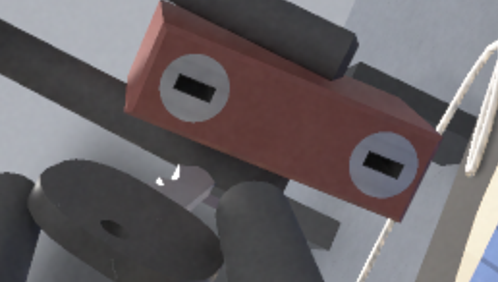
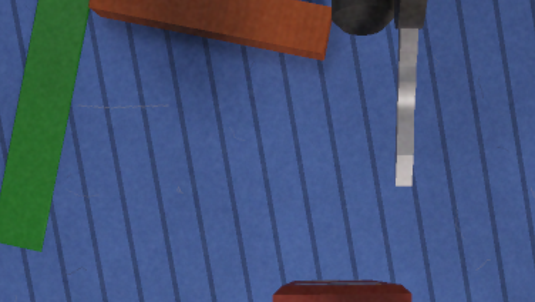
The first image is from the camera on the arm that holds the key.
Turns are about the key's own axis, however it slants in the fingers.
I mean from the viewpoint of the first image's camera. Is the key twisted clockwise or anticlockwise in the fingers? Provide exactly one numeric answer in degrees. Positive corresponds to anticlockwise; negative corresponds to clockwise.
-26
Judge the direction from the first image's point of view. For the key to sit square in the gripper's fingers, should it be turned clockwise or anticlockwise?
anticlockwise
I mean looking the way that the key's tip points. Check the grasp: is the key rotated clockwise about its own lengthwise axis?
yes
